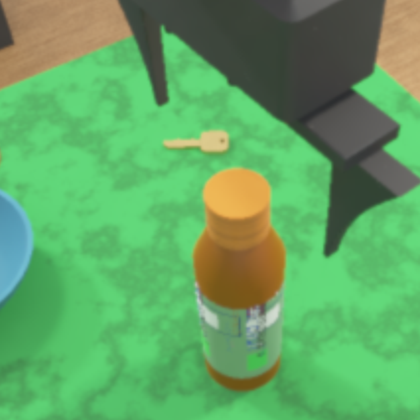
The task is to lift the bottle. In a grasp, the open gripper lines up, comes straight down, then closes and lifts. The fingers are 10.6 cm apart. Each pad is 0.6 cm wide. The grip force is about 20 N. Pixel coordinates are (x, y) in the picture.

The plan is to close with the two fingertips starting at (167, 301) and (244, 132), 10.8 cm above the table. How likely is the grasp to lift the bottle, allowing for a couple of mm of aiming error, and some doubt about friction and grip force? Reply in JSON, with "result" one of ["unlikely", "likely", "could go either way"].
{"result": "unlikely"}
